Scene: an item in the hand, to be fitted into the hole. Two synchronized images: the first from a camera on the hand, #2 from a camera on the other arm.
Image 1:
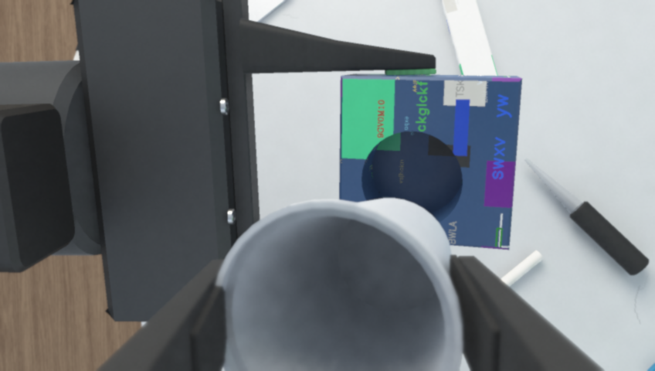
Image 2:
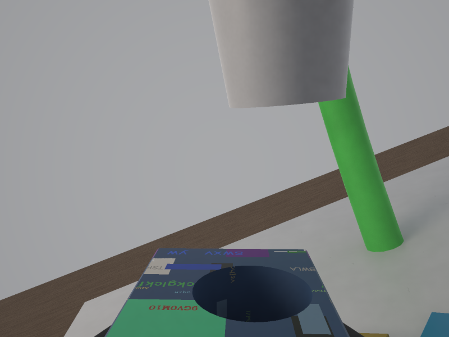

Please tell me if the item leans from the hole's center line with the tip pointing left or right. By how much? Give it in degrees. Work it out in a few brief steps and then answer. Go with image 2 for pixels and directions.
Tip at (285, 102)
20 mm back along its center line: (280, 10)
If it were straight, that would be at (287, 11)
The difference has a component of 7.0 px left
At about 4.56 px/mm, that's 7.0 / 4.56 = 1.5 mm
Its back end leans asin(1.5 / 20) = 4° that way, so its tip points right
Answer: Right, 4°
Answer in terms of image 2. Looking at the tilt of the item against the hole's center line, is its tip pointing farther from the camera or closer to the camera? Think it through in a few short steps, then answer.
If it were straight, the item would be seen about 92° from end-on
It's seen about 87° from end-on
Its back end leans 92 - 87 = 5° closer to the camera, so its tip points farther from the camera
Answer: Farther
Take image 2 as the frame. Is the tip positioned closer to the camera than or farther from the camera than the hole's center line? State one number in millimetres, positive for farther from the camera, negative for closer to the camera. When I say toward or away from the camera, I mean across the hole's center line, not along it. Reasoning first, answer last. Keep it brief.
Image 2: tip at (285, 102), hole at (251, 289)
Image 1: tip at (391, 256), hole at (411, 181)
Let g be the gap along the axis, d the offset away from image 2's camera, and s the offset to the right in image 2
s ≈ 7.7 mm
In image 2 it looks 41.4 mm out along the axis: 0.9 g + 0.44 d - 0.02 s = 41.4
In image 1 it looks 3.8 mm across the axis (right is positive): 0.94 d + 0.34 s = 3.8
Solving: g = 45.6 mm, d = 1.3 mm
Answer: +1.3
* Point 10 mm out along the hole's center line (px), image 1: (407, 188)
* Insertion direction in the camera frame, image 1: [0.24, -0.21, 0.95]
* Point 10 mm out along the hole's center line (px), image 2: (251, 250)
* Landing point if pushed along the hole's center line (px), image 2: (282, 288)
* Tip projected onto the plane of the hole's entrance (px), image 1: (412, 207)
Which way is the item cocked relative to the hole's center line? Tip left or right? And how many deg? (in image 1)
Right, 4°
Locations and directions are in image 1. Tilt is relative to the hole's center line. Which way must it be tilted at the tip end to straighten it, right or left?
left
